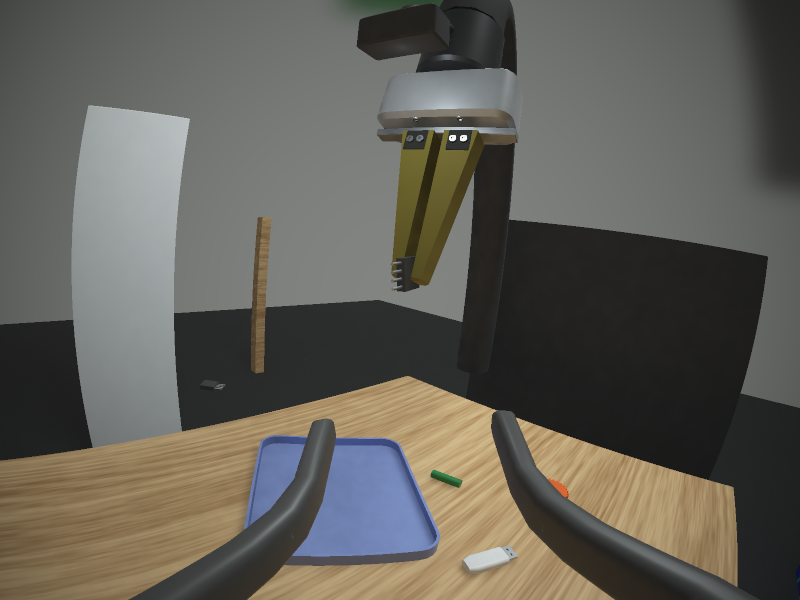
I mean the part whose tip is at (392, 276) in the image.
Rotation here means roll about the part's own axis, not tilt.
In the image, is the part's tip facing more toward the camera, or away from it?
toward
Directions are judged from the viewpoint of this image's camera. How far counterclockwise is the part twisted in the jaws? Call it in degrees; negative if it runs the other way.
7
